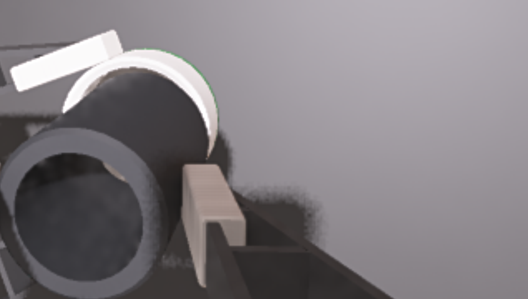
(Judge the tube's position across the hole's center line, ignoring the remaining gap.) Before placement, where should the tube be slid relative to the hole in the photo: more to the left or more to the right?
It should be slid more to the left.
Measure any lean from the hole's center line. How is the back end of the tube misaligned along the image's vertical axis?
Tilted down
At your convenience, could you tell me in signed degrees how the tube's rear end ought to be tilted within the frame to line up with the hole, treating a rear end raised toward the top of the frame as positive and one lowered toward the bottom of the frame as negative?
+3°
